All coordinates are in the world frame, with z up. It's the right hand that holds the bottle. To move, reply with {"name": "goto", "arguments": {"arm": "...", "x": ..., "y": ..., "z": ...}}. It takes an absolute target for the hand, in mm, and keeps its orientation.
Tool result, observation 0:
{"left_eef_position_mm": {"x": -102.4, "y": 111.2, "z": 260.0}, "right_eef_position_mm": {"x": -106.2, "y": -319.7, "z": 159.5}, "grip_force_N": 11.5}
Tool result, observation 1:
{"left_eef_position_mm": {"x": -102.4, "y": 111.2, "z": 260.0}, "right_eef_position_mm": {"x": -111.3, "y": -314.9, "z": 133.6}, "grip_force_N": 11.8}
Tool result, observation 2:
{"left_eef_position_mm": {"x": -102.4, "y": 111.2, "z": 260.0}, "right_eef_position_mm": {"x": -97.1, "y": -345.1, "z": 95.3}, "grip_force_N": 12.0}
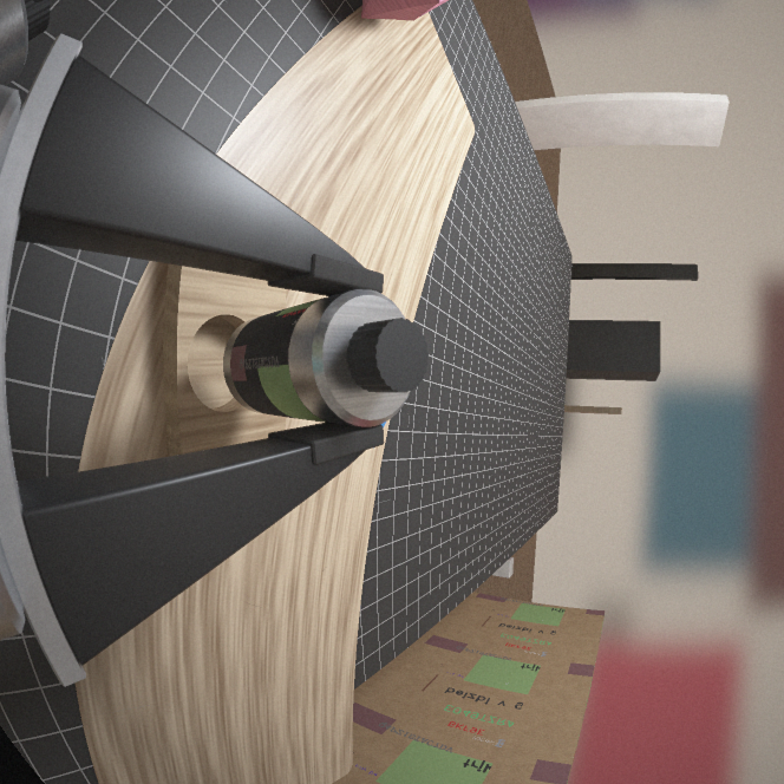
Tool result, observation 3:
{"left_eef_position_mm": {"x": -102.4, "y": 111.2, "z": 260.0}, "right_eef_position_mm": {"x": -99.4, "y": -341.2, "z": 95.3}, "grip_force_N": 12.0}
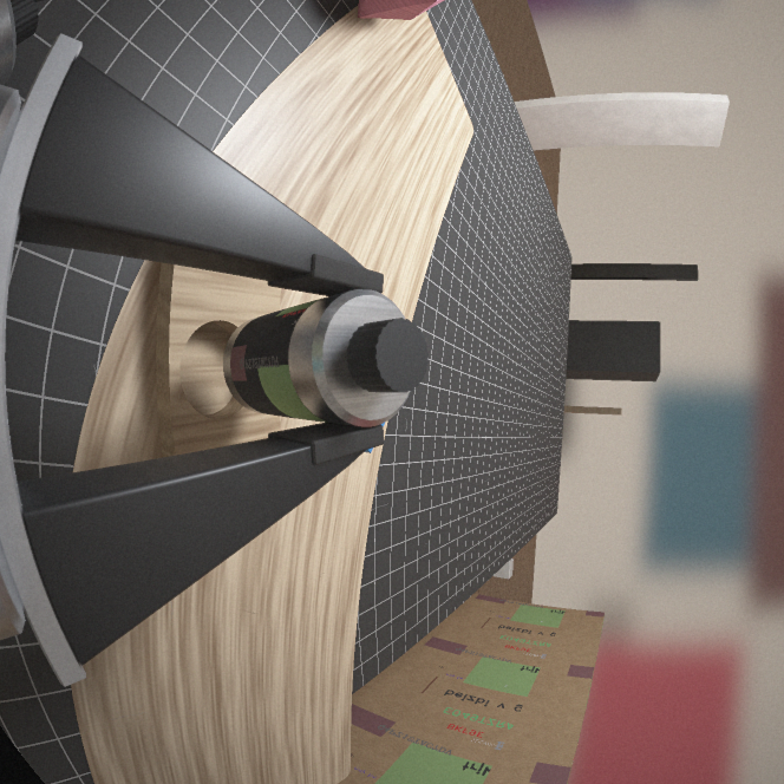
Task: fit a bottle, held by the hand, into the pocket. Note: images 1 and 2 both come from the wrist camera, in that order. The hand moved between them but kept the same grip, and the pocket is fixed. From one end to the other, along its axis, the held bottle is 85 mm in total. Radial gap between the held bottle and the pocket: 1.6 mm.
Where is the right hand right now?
{"x": -99.4, "y": -341.2, "z": 95.3}

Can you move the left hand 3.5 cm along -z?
{"name": "goto", "arguments": {"arm": "left", "x": -102.4, "y": 111.2, "z": 225.0}}
